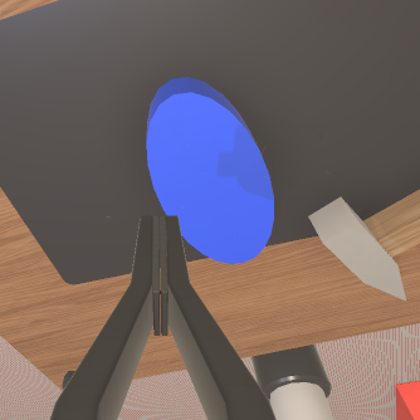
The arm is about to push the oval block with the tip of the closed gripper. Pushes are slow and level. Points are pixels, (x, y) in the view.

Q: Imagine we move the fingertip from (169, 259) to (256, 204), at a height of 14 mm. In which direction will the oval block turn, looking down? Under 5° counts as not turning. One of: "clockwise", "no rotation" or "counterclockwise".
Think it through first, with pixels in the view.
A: In the view, it goes mostly right.
The center of mass is at (211, 181).
The push's line passes below the center of mass.
Pushing right, below the center of mass, turns it counterclockwise.
Answer: counterclockwise
